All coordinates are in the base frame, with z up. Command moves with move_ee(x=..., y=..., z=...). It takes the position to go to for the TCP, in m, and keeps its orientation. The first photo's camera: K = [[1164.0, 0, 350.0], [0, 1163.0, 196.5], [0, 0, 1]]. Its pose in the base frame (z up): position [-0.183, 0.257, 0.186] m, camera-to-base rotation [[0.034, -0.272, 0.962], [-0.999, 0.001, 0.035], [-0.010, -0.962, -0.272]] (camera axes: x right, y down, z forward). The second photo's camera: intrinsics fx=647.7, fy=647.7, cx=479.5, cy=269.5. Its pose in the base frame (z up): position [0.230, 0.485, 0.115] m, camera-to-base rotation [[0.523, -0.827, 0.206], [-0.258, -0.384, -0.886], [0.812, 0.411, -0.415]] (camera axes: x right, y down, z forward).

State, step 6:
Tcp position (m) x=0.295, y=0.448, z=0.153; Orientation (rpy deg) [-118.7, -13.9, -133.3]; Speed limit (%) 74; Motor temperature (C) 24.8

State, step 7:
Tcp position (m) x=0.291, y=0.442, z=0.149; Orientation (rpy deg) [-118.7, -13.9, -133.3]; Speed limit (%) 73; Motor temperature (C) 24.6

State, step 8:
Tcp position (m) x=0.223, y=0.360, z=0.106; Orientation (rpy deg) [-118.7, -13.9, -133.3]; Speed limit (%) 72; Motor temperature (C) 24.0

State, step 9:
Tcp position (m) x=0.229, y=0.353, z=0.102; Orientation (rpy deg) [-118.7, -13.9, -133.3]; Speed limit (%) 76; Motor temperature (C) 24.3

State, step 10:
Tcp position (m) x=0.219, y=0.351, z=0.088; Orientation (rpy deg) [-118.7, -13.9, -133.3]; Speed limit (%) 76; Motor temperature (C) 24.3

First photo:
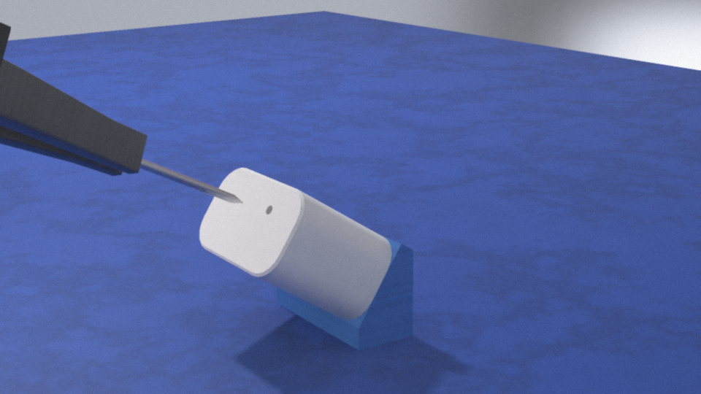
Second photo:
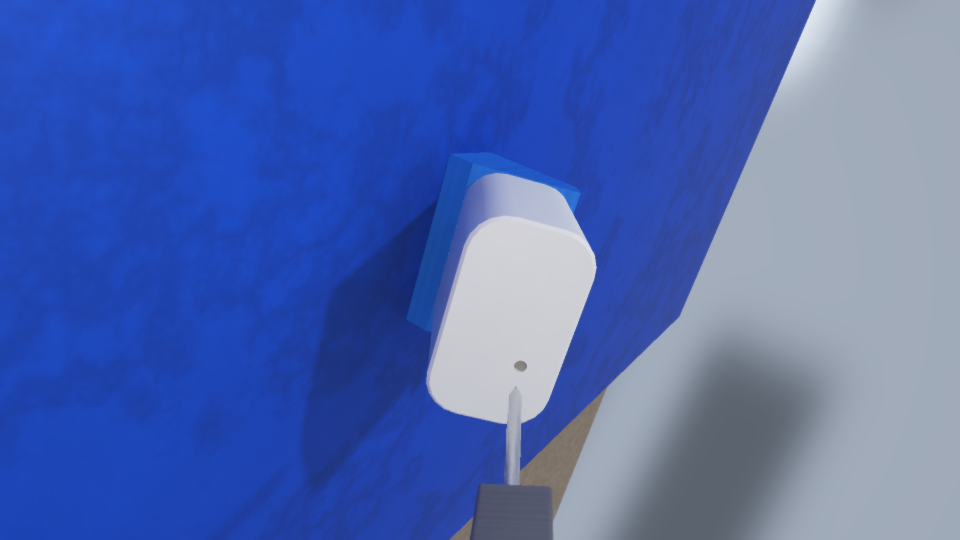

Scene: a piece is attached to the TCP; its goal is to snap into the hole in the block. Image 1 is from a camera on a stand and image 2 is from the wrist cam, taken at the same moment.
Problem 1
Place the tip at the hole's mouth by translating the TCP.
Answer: move_ee(x=0.226, y=0.342, z=0.083)
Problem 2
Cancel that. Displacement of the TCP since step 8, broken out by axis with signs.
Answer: x=-0.004, y=-0.009, z=-0.018
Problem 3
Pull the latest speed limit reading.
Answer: 76%
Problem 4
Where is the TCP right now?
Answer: x=0.219, y=0.351, z=0.088
